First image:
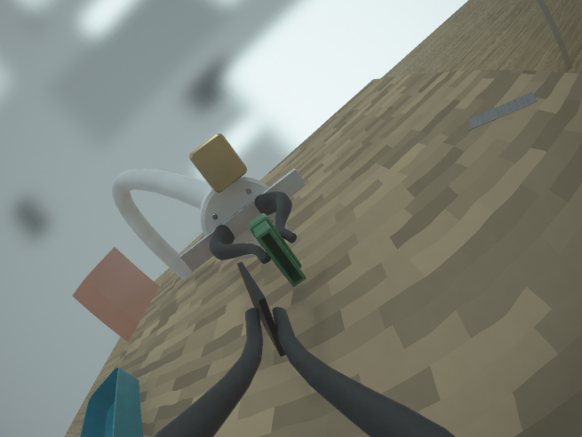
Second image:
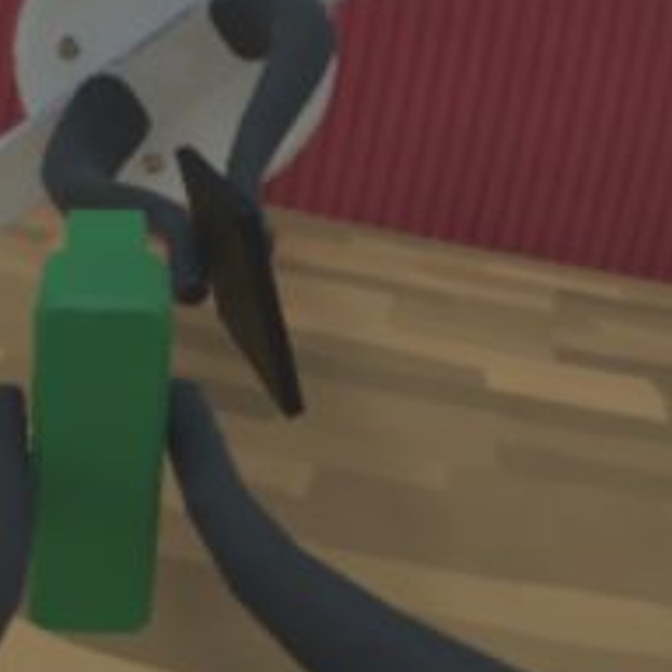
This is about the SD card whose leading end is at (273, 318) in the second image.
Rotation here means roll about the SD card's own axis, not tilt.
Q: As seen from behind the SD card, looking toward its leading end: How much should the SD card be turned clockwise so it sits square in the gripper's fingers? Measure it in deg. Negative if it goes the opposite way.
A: 20

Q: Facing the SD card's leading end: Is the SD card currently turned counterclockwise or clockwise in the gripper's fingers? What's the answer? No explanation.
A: clockwise

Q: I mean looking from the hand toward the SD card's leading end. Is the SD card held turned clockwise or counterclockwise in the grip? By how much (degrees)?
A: 20 degrees counterclockwise
